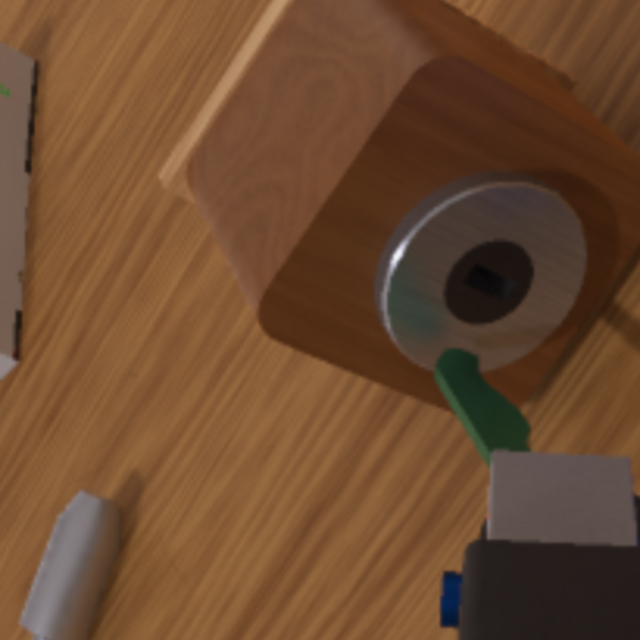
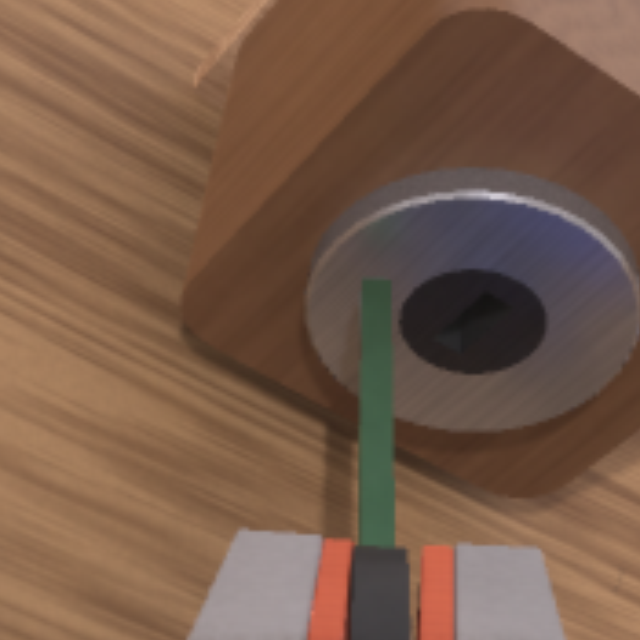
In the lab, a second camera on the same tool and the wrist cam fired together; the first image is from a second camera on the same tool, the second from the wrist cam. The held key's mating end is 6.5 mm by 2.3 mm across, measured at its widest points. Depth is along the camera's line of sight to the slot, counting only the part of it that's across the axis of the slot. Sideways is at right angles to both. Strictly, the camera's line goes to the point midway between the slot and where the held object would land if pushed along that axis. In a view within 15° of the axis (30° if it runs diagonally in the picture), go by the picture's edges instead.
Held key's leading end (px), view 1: x=451, y=356
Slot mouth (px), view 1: x=489, y=282
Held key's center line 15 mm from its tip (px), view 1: x=491, y=418
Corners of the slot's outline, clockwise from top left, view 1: x=475, y=263, x=516, y=283, x=502, y=301, x=461, y=282
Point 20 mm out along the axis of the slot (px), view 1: x=558, y=367
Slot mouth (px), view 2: x=473, y=323
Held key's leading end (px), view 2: x=375, y=288
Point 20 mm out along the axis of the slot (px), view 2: x=468, y=506
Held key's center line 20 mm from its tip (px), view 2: x=375, y=464
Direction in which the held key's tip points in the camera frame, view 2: [0.00, -0.52, 0.85]
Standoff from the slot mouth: 2.7 mm
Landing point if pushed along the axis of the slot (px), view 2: x=377, y=266
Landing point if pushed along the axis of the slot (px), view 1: x=443, y=345
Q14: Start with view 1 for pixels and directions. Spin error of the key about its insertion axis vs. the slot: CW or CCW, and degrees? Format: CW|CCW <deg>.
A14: CCW 35
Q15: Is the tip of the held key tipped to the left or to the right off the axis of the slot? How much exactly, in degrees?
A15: 2° right
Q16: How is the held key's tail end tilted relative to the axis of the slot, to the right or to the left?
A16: Left
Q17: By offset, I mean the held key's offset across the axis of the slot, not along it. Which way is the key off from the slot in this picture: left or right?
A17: left
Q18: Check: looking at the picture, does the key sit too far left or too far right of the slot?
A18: Too far left
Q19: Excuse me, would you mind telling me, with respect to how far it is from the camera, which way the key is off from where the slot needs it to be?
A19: Too far from the camera
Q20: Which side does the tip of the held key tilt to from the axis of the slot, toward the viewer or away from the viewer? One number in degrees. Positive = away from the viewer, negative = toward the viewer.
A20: 5
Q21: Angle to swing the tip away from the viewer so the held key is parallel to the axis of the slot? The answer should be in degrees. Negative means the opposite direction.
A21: -5
